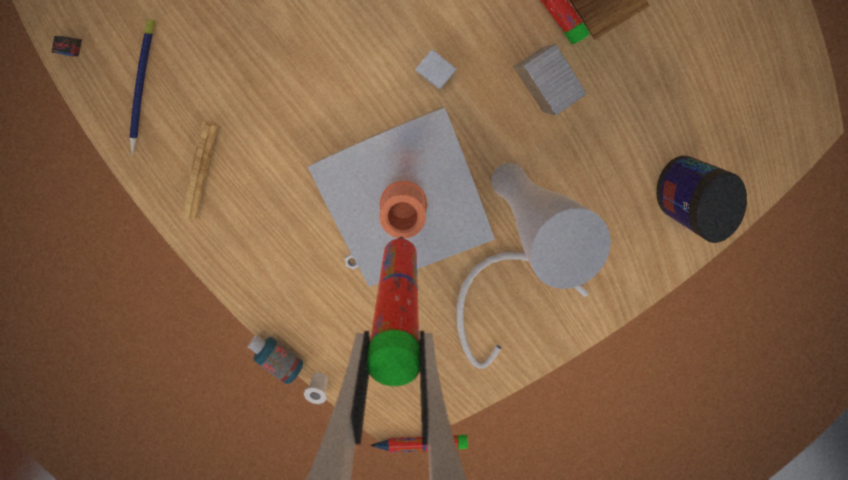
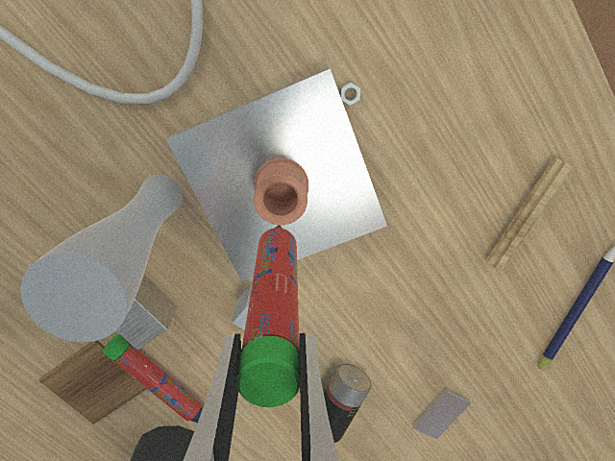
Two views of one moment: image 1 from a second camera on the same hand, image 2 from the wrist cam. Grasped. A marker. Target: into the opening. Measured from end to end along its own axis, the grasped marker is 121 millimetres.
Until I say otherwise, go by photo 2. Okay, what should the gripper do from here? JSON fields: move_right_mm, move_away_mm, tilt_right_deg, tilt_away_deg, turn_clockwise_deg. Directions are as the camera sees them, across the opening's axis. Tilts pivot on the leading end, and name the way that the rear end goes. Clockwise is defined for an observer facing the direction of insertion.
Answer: {"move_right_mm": 0.0, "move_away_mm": -0.8, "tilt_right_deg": 0, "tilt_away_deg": 0, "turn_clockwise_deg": 0}
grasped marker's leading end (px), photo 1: (401,237)
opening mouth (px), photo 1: (402,217)
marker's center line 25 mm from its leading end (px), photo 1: (400,254)
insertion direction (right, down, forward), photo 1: [-0.03, -0.39, 0.92]
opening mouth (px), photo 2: (280,200)
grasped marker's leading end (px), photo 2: (278,226)
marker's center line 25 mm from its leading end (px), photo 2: (277,246)
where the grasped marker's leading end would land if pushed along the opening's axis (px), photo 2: (280,201)
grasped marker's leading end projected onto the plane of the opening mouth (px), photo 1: (402,216)
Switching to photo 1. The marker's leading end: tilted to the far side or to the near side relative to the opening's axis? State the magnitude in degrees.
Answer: 0°
